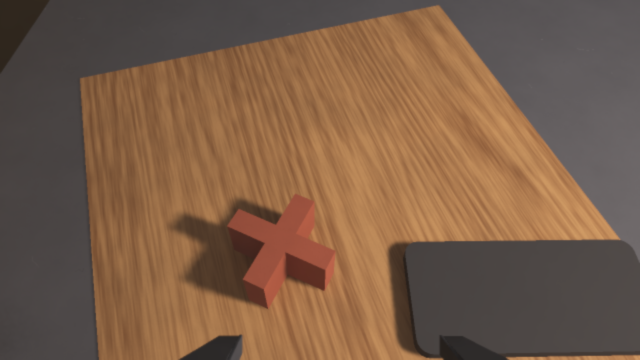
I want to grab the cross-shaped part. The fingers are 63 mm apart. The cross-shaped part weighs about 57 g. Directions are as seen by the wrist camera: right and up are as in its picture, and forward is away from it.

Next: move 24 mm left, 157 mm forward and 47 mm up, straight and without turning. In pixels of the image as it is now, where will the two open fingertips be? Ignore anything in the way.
(244, 188) and (341, 188)

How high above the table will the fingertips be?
50 mm

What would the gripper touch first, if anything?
Nothing
